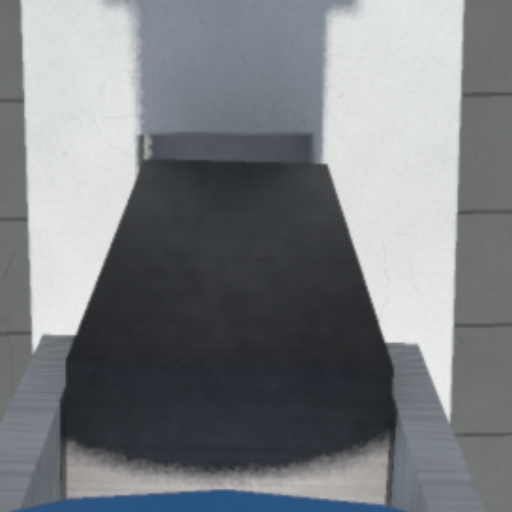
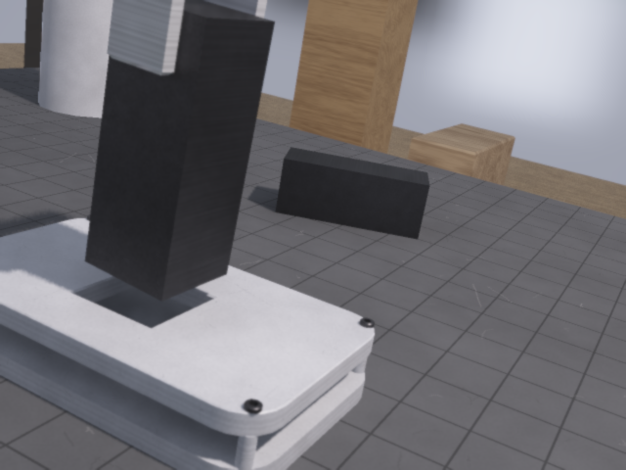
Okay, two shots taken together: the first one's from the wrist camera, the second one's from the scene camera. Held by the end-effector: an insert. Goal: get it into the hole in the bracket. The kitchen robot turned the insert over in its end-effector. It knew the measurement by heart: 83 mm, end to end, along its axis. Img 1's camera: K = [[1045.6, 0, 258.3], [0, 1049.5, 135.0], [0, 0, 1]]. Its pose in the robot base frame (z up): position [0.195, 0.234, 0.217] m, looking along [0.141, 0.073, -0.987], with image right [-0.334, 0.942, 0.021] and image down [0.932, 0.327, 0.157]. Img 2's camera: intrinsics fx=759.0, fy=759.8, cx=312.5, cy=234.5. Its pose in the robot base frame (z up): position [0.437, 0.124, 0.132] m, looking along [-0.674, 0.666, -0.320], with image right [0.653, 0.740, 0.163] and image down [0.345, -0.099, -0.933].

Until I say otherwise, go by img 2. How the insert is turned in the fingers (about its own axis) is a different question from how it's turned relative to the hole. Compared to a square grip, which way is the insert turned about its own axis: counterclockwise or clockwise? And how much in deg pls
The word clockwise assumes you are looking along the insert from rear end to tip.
0 degrees
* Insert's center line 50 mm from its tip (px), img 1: (230, 369)
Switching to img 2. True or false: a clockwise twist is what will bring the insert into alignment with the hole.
False
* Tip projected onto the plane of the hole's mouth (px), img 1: (233, 234)
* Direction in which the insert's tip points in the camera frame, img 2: [-0.21, 0.91, 0.35]
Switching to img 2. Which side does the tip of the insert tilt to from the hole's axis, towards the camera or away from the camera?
Away
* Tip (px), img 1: (233, 248)
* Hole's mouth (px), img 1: (225, 220)
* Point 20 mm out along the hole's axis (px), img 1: (224, 248)
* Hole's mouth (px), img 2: (145, 294)
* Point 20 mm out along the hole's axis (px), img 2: (151, 237)
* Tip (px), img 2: (157, 268)
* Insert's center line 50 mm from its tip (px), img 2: (180, 119)
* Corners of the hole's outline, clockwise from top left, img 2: (71, 292), (140, 267), (215, 297), (151, 327)
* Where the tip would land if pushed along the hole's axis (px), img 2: (154, 296)
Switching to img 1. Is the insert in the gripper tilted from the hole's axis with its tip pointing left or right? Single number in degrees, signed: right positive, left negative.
0
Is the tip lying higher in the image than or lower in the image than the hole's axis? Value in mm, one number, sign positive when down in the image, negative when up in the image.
+3
